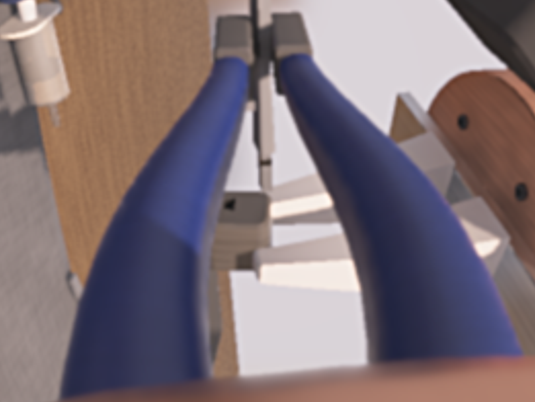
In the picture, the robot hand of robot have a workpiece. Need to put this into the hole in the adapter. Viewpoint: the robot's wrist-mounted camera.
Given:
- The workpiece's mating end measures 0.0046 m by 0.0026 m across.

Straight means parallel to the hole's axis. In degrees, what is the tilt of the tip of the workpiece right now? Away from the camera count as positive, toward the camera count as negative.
-3°
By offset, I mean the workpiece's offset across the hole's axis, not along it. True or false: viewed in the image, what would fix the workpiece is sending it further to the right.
False
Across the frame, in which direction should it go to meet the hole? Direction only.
left
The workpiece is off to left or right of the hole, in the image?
Right
